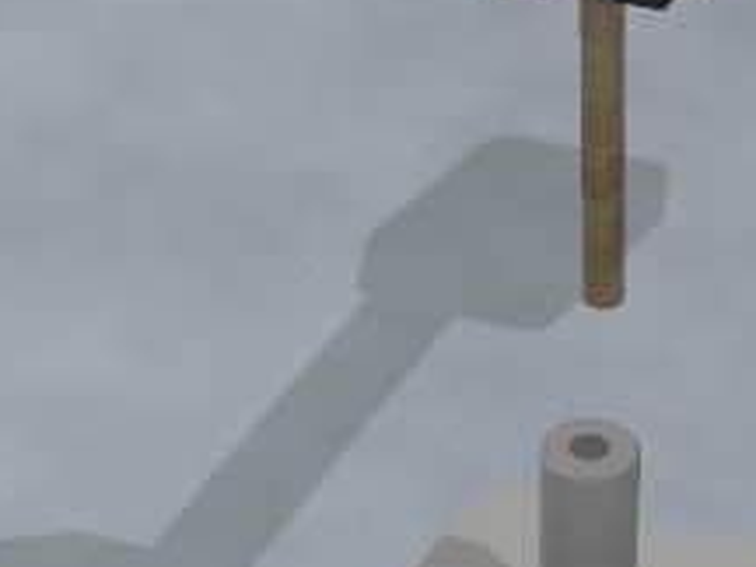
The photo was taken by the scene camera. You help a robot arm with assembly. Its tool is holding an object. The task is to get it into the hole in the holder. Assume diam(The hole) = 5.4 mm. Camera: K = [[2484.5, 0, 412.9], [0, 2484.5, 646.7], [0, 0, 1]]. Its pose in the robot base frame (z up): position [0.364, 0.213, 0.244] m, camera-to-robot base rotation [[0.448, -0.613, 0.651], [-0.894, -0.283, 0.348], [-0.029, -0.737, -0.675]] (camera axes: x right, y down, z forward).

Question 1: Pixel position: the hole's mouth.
[590, 447]
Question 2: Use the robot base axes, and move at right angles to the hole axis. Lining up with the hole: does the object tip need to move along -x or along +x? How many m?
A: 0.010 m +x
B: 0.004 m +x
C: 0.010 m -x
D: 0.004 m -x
D
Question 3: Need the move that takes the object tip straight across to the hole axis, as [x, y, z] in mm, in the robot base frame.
[-3.5, -0.2, 0.0]
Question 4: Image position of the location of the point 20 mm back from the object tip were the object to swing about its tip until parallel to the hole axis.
[607, 155]
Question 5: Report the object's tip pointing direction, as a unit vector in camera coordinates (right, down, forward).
[0.05, 0.76, 0.65]
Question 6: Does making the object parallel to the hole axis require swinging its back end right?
yes
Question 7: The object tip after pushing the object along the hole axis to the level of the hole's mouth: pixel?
[600, 431]
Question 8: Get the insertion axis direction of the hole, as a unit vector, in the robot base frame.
[0.00, 0.00, -1.00]
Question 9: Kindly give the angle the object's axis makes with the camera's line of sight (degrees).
57
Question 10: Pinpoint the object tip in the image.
[603, 298]
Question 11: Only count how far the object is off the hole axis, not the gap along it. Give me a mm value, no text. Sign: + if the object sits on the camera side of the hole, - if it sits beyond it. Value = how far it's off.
-3
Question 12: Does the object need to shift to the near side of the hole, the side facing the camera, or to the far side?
near
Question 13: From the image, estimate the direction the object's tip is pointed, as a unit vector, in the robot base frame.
[-0.02, -0.04, -1.00]
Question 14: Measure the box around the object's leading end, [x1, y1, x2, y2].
[583, 287, 624, 309]
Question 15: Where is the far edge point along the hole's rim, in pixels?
[590, 433]
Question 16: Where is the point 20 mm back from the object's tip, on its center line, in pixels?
[602, 152]
